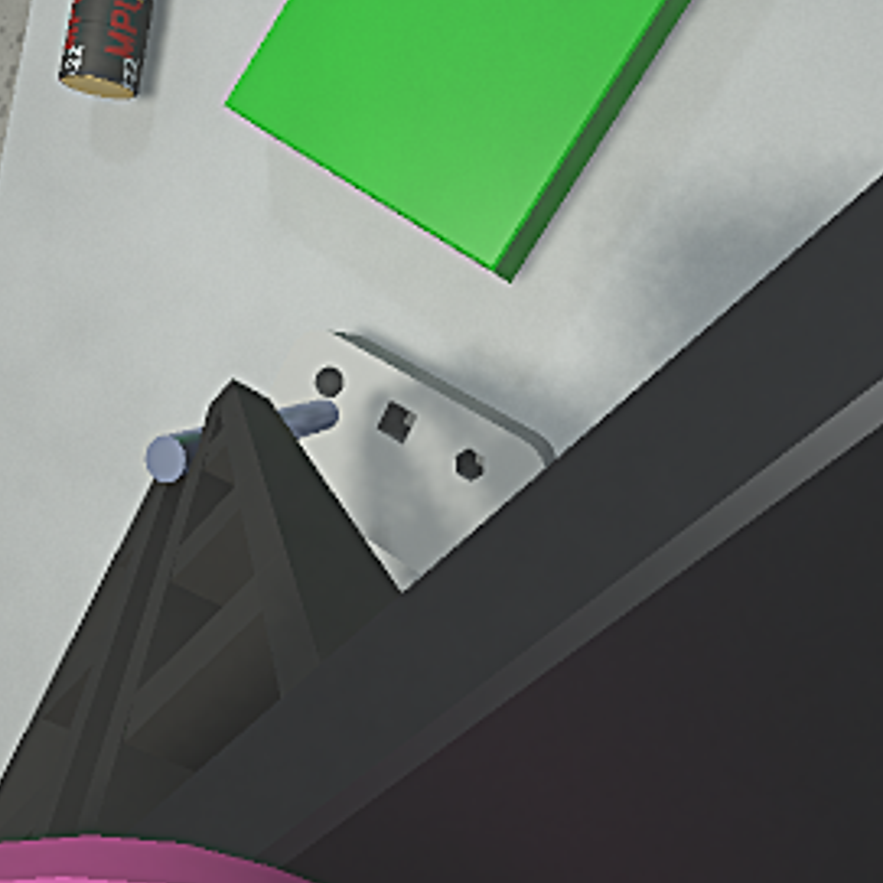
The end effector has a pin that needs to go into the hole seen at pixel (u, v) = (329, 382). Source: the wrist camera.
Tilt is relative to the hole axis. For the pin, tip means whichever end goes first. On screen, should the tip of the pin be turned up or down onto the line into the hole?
down
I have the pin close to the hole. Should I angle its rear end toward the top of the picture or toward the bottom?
Top
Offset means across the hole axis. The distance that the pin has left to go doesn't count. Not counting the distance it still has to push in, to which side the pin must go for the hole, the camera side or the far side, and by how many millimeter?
To the far side, 6.8 mm.
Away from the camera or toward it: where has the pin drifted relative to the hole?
Toward it
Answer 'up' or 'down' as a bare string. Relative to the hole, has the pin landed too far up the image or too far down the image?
down
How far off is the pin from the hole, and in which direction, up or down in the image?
5.2 mm down
